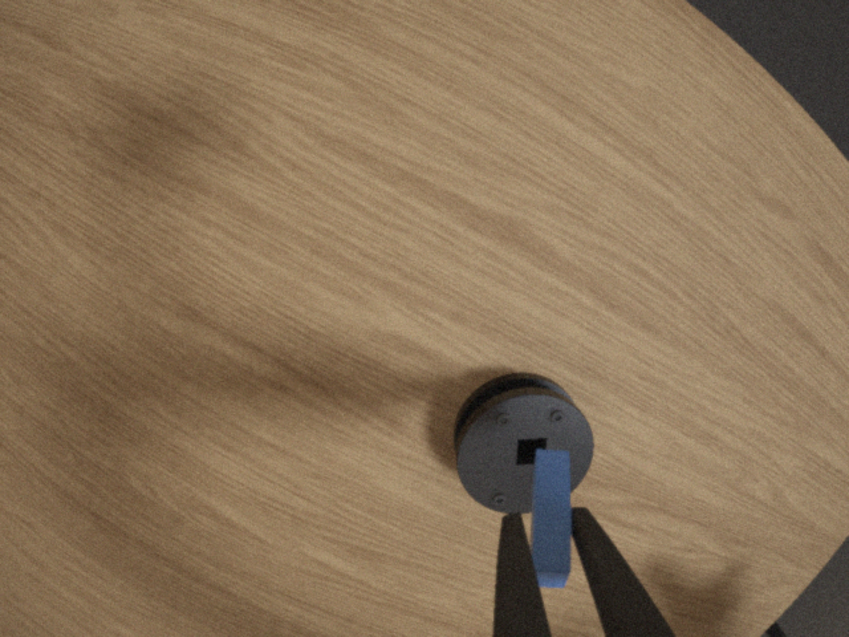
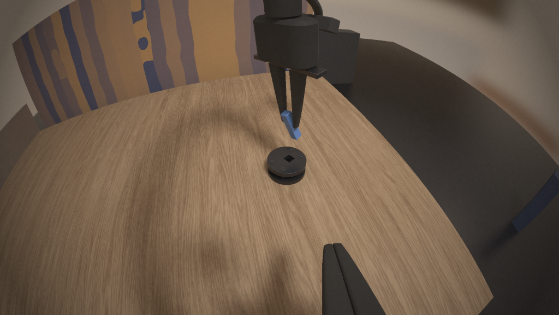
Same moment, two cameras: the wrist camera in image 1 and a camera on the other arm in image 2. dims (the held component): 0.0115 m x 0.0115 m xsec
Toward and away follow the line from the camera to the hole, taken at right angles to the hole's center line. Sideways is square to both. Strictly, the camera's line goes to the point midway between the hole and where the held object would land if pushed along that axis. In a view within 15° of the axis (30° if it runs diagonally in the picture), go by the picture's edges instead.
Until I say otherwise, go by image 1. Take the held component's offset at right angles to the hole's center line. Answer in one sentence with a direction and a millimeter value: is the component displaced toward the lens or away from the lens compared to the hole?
It is displaced 15.1 mm toward the lens.
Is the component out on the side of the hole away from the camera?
No
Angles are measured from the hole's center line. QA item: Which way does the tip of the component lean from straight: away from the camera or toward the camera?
The tip leans 12° toward the camera.
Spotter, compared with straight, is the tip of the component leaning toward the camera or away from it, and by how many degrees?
Toward the camera, 12°
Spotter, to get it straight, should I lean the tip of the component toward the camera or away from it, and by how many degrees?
Away from the camera, 12°
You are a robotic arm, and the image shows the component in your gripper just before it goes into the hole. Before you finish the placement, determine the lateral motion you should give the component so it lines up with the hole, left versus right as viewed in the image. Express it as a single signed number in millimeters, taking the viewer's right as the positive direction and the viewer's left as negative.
-5.8 mm
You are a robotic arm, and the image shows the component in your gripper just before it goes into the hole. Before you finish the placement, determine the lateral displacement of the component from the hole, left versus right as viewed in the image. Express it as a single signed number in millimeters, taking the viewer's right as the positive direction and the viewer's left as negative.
+5.8 mm
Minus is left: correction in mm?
-5.8 mm
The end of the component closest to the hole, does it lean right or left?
It leans right.
